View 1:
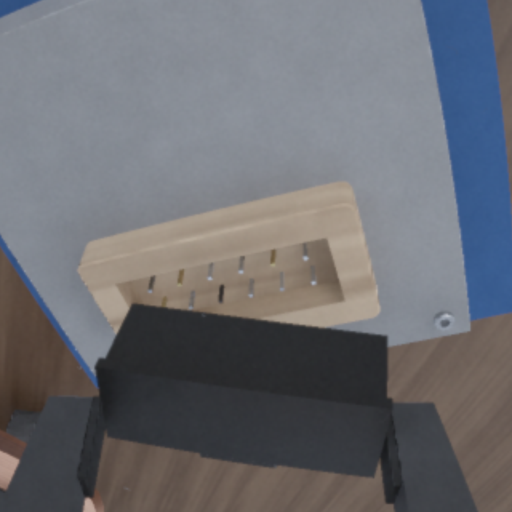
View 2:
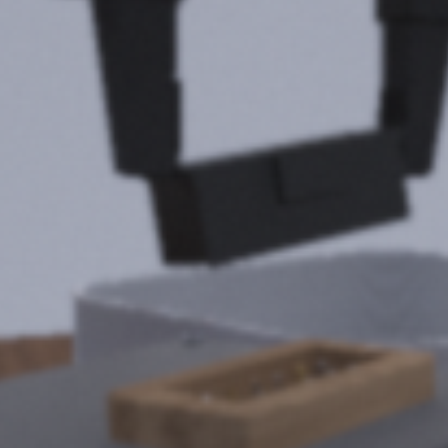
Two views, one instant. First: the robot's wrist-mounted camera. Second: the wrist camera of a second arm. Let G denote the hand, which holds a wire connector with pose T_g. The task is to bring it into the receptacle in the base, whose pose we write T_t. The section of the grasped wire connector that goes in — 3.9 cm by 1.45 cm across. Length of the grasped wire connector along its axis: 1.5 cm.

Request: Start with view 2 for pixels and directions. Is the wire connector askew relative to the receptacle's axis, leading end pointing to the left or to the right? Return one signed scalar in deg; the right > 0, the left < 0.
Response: +9

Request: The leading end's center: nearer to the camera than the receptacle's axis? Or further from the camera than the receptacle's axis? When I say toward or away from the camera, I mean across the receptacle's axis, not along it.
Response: further

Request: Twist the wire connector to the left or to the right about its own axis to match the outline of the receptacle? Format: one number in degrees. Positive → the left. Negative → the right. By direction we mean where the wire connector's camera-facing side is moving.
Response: -18

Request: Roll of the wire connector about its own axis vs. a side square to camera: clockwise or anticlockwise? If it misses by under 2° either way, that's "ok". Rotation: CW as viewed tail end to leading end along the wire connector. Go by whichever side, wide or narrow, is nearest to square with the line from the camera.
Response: anticlockwise

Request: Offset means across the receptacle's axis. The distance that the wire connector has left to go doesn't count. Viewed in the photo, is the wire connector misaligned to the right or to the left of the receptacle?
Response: Right

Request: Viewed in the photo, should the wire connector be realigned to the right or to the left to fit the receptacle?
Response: Left

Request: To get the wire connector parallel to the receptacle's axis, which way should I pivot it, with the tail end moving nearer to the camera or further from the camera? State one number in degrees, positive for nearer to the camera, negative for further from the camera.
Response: 0

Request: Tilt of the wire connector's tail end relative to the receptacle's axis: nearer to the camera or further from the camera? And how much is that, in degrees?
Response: 0°
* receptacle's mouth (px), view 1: (230,292)
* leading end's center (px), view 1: (256,353)
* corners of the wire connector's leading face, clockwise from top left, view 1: (132,301), (388,334), (373,402), (140,369)
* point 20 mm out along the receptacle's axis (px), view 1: (222,375)
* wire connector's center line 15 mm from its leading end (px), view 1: (238,424)
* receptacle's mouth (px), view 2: (282,371)
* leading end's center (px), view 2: (290,242)
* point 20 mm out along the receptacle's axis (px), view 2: (281,244)
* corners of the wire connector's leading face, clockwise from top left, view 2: (162,266), (357,219), (412,219), (211,269)
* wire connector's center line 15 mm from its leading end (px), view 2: (275,148)
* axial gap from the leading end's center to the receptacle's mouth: 19.4 mm
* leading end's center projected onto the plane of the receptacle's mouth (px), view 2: (291,361)
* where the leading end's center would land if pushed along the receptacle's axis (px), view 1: (260,272)

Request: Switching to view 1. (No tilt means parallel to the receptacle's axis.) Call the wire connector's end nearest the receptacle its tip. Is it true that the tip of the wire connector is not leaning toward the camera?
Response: Yes

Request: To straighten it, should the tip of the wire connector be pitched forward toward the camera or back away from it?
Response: The tip should be pitched forward toward the camera.
